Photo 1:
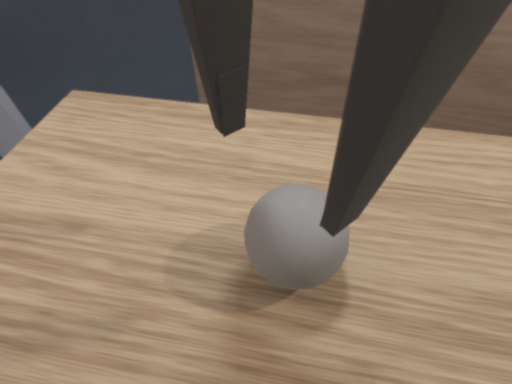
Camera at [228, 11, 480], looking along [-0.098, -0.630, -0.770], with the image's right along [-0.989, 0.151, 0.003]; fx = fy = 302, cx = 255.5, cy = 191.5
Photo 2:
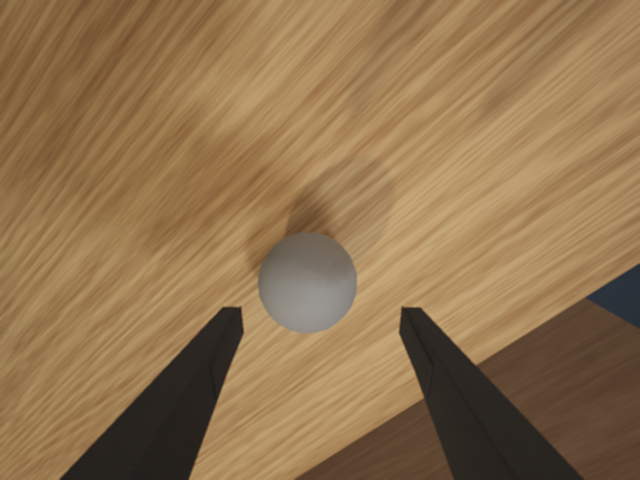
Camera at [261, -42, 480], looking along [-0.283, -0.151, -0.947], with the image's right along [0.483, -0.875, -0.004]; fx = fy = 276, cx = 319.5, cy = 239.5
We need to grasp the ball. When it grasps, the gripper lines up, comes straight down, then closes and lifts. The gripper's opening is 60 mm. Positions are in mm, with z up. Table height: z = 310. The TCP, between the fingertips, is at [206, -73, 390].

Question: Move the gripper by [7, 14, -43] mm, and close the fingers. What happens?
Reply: It slips out as the fingers close.
